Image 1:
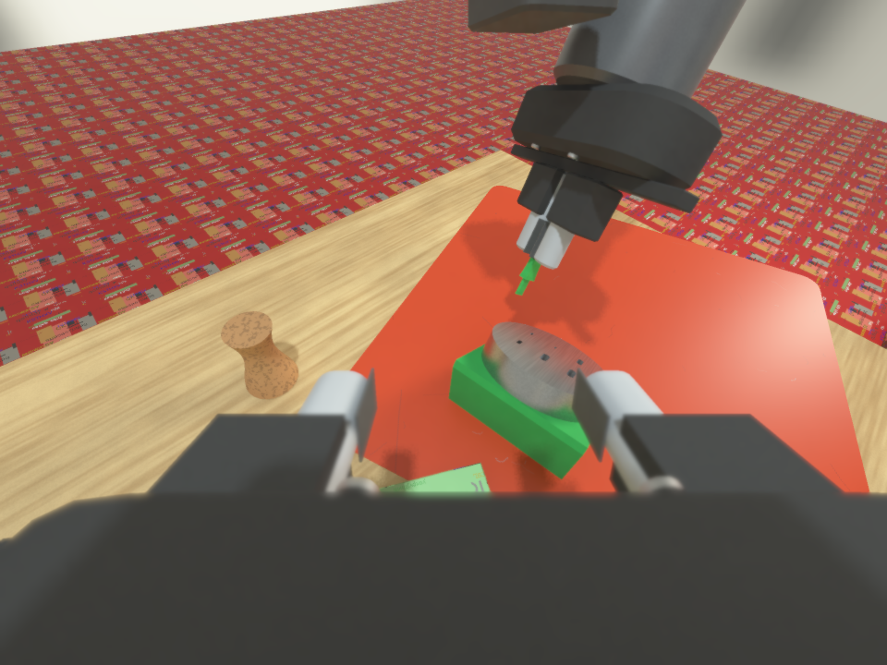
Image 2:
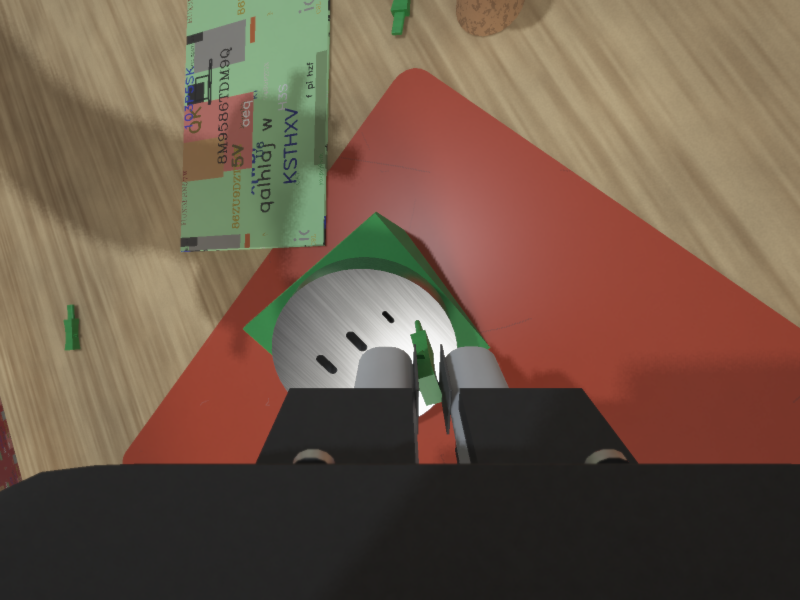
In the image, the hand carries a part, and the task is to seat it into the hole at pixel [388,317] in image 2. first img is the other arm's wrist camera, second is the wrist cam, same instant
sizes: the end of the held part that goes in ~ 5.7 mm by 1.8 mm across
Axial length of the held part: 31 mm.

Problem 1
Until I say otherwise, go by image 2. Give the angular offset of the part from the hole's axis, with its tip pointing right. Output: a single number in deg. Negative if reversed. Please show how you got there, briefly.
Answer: Tip at [419, 327]
30 mm back along its center line: [429, 389]
If it were straight, that would be at [425, 384]
The difference has a component of 4.7 px right
At about 4.2 px/mm, that's 4.7 / 4.2 = 1.1 mm
Its back end leans asin(1.1 / 30) = 2° that way, so its tip points left
Answer: -2
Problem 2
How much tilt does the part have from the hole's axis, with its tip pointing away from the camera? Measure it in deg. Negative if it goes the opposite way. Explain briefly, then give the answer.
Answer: If it were straight, the part would be seen about 27° from end-on
It's seen about 30° from end-on
Its back end leans 30 - 27 = 3° away from the camera, so its tip points toward the camera
Answer: -3
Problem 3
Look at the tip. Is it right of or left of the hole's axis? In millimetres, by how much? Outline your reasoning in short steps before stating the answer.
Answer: Tip at [419, 327], hole at [388, 317]
Gap along the axis ≈ 23.8 mm
Pushed straight in, it lands at [416, 298]
Its miss has a component of 28.1 px right
Scale that way ≈ 2.66 px/mm
Offset = 28.1 / 2.66 = 10.6 mm
Answer: Right, 10.6 mm
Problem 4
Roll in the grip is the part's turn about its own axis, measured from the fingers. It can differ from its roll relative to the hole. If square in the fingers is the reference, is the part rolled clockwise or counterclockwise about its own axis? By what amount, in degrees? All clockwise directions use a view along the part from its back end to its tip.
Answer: Counterclockwise, 19°
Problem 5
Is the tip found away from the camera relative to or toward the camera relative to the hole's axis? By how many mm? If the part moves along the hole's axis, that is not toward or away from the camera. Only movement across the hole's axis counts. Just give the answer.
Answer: Toward, 7.6 mm
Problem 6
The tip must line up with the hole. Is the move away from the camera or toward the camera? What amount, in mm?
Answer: Away, 7.6 mm
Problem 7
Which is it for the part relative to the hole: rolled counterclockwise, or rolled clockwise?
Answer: Clockwise
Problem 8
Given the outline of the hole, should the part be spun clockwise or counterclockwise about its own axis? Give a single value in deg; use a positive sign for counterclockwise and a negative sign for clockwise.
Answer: 21
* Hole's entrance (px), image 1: [519, 342]
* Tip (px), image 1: [518, 294]
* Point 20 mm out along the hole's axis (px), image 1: [535, 311]
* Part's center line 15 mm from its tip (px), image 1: [531, 270]
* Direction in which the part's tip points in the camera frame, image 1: [-0.39, 0.86, 0.34]
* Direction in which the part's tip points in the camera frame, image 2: [-0.04, -0.43, 0.90]
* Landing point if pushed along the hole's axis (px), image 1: [500, 330]
